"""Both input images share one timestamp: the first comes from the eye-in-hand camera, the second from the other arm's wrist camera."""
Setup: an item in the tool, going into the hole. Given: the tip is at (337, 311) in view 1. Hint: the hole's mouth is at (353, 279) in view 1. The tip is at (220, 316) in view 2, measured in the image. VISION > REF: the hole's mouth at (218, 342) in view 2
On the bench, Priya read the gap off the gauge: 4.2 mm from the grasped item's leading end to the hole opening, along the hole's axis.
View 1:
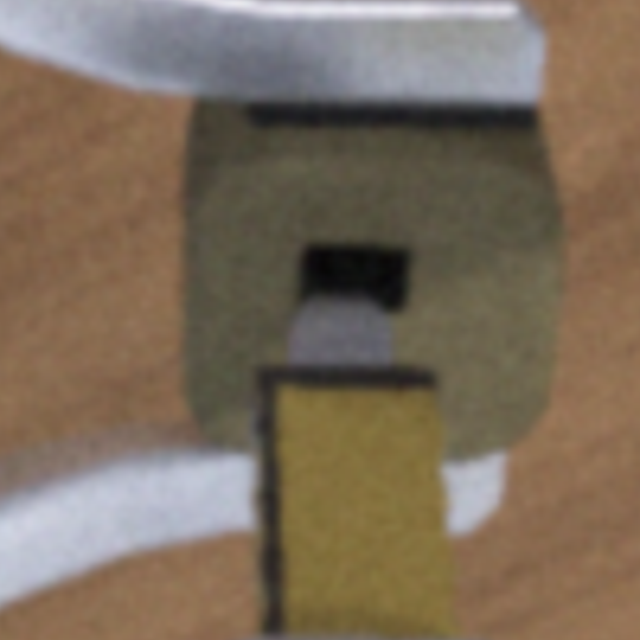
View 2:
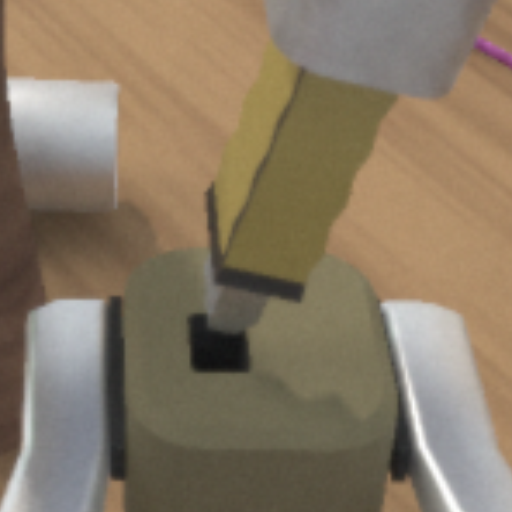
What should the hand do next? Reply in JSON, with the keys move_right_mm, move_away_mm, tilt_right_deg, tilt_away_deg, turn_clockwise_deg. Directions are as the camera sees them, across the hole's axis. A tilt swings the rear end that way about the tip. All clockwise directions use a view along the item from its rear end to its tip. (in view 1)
{"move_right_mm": 1.2, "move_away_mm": 0.3, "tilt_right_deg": 2, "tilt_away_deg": -15, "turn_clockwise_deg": 0}

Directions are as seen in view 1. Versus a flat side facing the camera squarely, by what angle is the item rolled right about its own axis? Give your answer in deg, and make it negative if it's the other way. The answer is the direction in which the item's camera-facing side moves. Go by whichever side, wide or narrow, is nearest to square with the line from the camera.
6
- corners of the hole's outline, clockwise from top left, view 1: (299, 243), (412, 245), (407, 315), (296, 313)
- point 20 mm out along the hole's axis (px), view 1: (371, 454)
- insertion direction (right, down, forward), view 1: [0.03, -0.53, 0.85]
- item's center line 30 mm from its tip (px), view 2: (348, 25)
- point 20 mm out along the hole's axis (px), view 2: (231, 157)
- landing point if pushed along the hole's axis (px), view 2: (218, 353)
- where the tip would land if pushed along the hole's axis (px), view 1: (334, 277)

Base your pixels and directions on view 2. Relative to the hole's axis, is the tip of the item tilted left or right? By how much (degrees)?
left, 15 degrees

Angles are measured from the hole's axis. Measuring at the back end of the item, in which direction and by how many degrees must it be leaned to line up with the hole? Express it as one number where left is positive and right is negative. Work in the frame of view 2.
+15°
